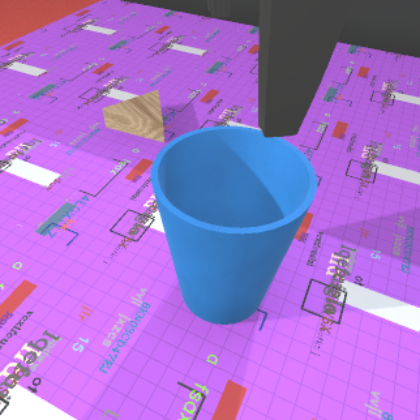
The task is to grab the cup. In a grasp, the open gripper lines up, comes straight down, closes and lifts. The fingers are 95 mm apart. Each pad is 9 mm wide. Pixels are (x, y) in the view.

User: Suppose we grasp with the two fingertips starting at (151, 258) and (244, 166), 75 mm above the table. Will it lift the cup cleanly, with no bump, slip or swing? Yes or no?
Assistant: Yes
